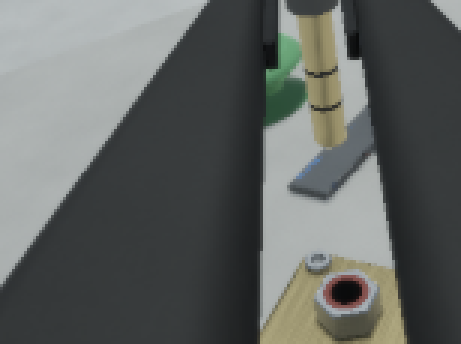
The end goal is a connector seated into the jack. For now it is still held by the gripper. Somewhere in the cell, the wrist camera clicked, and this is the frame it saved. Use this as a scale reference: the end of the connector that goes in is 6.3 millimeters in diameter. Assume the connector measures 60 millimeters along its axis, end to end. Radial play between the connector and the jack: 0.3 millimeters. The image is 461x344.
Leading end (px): [331, 140]
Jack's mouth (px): [346, 292]
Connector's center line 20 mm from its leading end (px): [319, 51]
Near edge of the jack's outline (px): [348, 304]
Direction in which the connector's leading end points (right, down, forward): [0.11, 0.88, 0.46]
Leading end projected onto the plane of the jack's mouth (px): [351, 291]
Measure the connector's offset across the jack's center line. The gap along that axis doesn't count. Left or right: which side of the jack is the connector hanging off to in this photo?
right
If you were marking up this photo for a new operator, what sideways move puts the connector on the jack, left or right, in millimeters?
Left, 1.0 mm
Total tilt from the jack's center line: 0°
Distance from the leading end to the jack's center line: 1.0 mm
